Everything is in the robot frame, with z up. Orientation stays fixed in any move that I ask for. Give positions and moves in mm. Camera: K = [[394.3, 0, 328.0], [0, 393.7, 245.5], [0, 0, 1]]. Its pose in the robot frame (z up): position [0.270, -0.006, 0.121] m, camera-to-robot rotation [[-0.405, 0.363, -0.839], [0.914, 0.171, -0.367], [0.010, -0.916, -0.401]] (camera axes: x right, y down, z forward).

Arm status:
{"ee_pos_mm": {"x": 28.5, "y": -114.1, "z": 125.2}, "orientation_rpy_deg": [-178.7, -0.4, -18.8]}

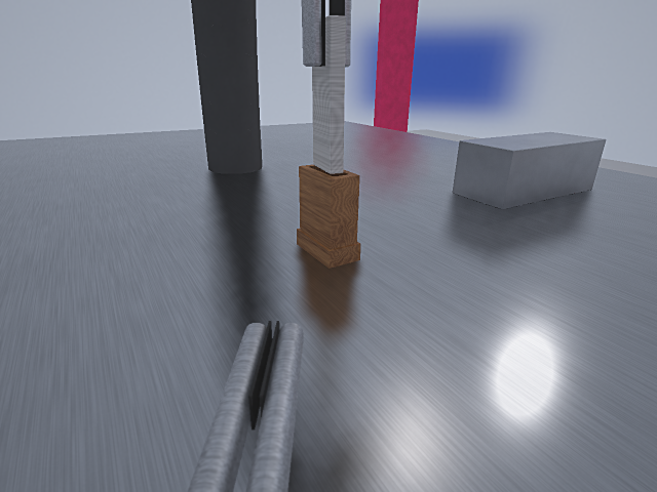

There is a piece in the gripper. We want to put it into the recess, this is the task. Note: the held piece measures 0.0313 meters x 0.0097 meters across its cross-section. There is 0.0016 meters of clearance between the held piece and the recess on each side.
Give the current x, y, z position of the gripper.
{"x": 28.5, "y": -114.1, "z": 125.2}

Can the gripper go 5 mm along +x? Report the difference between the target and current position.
{"x": 5.0, "y": 0.0, "z": 0.0}
